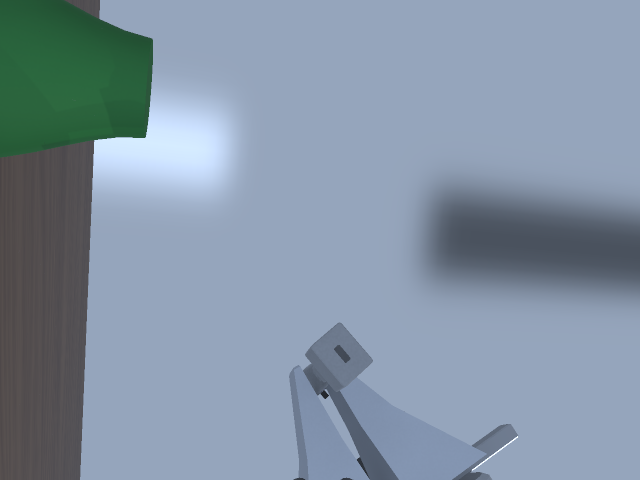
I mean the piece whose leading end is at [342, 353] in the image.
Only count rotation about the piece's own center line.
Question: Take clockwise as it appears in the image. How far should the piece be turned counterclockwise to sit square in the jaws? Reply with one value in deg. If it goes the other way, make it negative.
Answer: -11
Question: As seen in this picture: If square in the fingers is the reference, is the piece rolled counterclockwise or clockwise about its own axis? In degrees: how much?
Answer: 11° counterclockwise
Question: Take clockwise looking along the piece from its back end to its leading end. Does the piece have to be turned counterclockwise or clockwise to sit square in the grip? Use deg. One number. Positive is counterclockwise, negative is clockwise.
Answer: 11
